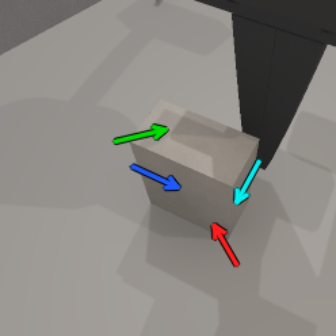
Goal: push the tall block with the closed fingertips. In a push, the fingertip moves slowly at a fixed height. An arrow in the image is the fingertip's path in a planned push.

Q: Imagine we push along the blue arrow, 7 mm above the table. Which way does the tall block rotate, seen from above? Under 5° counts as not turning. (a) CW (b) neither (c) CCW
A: b
